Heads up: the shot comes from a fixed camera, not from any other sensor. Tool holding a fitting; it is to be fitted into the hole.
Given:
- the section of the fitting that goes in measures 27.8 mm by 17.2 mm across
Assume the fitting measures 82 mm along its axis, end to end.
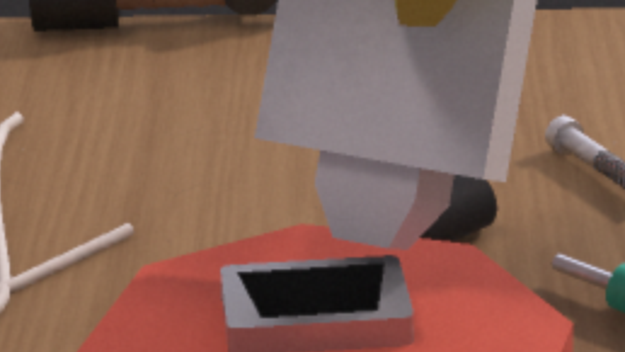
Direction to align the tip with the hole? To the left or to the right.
left
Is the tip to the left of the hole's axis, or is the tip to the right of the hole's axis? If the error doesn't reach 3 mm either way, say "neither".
right
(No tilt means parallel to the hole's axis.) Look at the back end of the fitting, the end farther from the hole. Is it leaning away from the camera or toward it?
Away
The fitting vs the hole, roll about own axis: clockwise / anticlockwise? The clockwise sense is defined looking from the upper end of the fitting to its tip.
clockwise
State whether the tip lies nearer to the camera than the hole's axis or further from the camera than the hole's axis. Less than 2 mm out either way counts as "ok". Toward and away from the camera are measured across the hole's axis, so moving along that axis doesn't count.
further
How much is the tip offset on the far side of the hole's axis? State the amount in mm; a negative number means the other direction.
14.7
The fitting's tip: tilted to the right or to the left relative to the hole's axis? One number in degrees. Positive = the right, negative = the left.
-11
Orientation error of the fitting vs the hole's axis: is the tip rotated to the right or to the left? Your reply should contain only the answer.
left
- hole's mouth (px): (315, 290)
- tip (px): (366, 243)
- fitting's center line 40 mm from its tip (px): (399, 52)
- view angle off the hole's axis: 61°
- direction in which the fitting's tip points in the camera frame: [-0.17, 0.98, -0.03]
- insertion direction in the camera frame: [0.05, 0.92, 0.38]
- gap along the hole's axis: 2.8 mm
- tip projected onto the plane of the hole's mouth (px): (366, 254)
